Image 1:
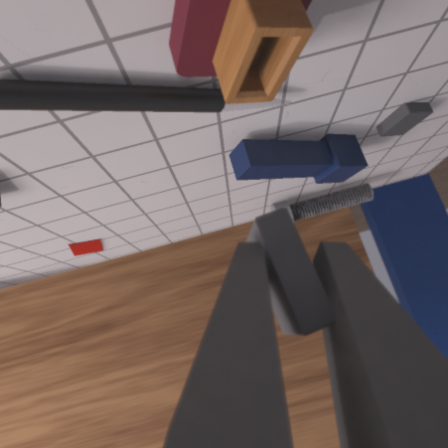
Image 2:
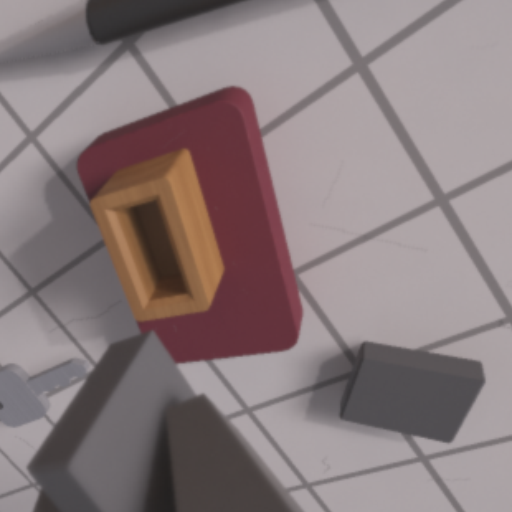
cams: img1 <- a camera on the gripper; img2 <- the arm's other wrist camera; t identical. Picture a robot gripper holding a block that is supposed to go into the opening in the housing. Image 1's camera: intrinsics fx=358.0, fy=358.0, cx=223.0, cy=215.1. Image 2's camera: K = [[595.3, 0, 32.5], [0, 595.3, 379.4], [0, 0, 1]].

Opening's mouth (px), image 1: [265, 70]
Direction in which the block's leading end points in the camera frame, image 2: [0.48, -0.63, 0.61]
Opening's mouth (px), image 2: [150, 256]
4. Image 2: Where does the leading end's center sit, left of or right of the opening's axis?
Right
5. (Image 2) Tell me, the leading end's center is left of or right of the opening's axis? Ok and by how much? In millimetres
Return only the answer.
12.4 mm right
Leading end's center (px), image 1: [263, 224]
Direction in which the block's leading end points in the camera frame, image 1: [-0.36, -0.89, 0.27]
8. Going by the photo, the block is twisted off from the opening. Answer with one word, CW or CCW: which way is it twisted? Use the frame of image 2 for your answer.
CCW
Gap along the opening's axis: 44.0 mm
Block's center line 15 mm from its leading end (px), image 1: [290, 287]
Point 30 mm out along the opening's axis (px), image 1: [299, 165]
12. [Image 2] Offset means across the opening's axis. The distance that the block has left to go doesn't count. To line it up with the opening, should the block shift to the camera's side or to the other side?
the other side
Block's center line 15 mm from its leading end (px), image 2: [127, 469]
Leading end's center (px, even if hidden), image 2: [170, 389]
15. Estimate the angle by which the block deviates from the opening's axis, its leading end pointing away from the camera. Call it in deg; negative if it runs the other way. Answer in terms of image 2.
-5
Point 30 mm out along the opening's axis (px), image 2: [100, 339]
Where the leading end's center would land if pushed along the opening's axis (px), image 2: [229, 243]
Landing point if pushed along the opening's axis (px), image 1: [214, 68]
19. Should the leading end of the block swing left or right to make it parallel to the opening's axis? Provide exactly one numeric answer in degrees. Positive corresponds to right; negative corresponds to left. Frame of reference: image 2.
-4
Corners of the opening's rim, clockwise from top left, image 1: [264, 40], [295, 40], [265, 94], [240, 95]
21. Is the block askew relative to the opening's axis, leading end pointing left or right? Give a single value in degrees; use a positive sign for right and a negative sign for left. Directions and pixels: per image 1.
-6
